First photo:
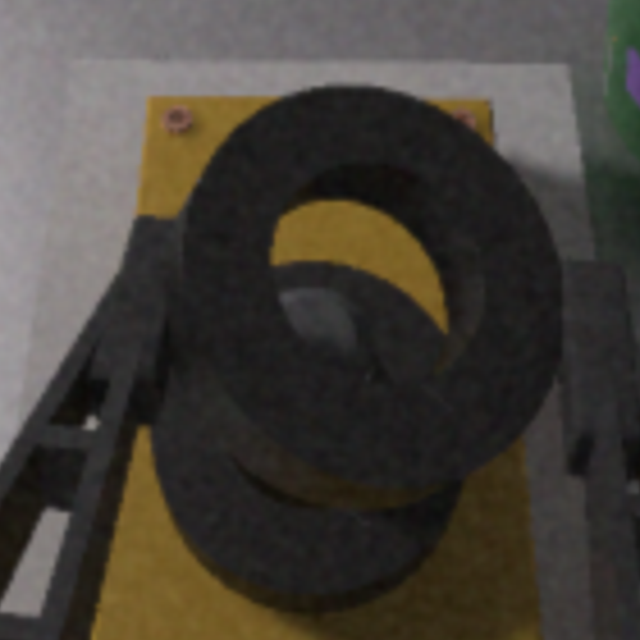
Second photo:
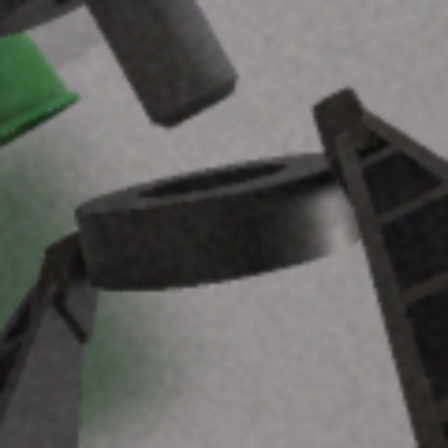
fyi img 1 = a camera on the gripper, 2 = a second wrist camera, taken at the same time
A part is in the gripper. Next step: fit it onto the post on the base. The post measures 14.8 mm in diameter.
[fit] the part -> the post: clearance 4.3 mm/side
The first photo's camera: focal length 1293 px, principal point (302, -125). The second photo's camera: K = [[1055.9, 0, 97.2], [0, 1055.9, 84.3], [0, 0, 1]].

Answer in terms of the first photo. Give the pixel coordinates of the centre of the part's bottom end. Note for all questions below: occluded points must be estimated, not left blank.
(346, 301)
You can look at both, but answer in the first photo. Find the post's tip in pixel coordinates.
(310, 341)
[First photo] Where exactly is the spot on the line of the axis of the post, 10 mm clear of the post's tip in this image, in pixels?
(310, 306)
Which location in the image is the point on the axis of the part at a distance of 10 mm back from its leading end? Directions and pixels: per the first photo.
(376, 271)
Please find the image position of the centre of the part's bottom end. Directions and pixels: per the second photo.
(211, 180)
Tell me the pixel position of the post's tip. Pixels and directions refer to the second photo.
(201, 111)
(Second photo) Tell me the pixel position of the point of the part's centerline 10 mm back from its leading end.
(225, 245)
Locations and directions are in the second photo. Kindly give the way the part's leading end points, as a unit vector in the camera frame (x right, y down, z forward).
[-0.20, -0.98, 0.01]
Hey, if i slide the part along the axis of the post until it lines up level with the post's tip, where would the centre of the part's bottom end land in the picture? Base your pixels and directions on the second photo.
(179, 123)
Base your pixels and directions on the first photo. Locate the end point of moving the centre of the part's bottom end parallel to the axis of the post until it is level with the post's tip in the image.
(345, 336)
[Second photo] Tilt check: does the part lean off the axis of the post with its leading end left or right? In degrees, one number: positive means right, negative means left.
17
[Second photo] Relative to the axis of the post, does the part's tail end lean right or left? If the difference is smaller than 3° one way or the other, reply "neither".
Left
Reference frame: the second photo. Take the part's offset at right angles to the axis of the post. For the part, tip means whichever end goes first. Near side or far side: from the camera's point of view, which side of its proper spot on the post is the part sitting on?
Far side
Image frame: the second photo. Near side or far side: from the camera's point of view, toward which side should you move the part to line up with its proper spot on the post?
Near side
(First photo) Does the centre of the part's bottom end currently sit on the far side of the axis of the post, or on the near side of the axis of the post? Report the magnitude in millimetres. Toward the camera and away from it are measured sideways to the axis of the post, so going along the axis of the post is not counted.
Far side, 0.7 mm
